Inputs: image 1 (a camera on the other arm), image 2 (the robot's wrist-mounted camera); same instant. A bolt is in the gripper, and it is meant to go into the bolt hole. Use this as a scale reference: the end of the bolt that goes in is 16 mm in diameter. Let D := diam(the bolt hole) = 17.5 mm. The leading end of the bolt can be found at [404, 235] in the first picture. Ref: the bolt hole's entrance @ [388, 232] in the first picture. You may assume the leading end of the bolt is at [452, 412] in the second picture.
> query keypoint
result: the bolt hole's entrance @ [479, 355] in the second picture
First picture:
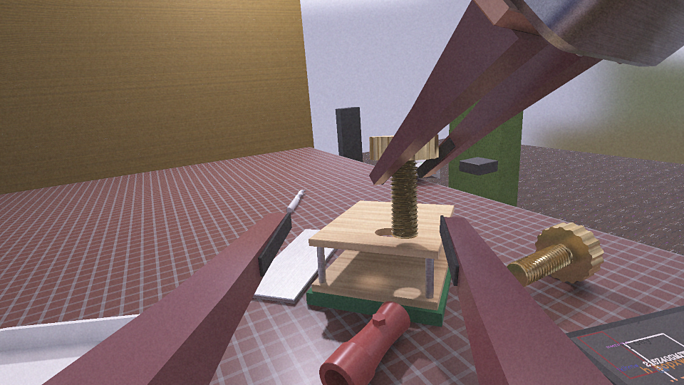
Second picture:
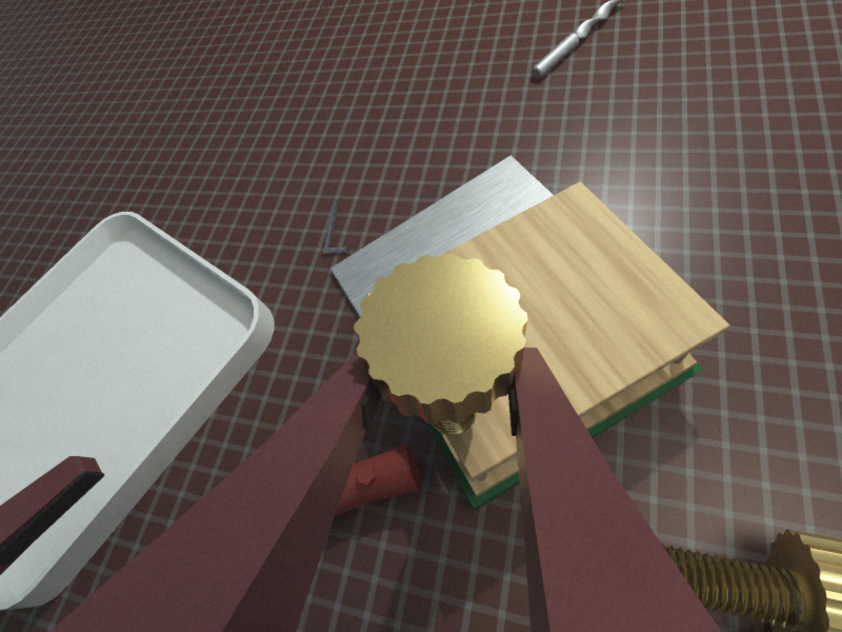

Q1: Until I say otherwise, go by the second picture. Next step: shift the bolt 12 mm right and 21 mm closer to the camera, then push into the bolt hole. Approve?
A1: No. That move goes the wrong way. Tilt the bolt's back end 2° left, pivoting on its tip. Move the bolt 12 mm right and 21 mm farther from the camera. Then push it straight in.

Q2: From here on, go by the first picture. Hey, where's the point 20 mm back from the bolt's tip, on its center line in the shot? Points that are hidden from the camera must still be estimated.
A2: [404, 201]

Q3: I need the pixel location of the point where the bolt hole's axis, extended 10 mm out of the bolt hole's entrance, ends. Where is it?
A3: [387, 217]

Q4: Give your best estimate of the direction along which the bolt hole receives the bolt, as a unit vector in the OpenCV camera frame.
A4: [0.05, 0.97, 0.22]

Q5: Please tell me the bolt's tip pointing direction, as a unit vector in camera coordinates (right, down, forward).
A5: [0.04, 0.99, 0.17]

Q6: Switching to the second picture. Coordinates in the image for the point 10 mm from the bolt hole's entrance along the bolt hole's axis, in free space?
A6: [478, 343]

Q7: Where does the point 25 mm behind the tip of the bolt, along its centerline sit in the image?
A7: [448, 381]

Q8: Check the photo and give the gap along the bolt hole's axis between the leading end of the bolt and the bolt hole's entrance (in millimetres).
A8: 6

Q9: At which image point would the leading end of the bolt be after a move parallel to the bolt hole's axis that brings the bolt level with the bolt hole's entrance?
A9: [454, 417]

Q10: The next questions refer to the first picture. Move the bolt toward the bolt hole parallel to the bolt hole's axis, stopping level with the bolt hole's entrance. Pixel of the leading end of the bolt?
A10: [404, 244]

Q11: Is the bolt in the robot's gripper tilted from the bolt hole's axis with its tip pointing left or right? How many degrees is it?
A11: 0°
